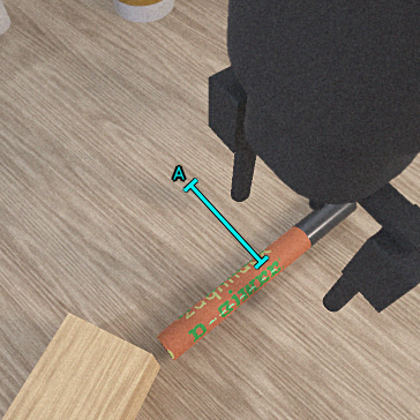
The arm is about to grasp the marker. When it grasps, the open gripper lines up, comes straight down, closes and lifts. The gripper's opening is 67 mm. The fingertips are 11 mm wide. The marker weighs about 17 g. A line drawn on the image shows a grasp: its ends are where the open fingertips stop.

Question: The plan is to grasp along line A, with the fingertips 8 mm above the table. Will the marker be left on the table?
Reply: Yes
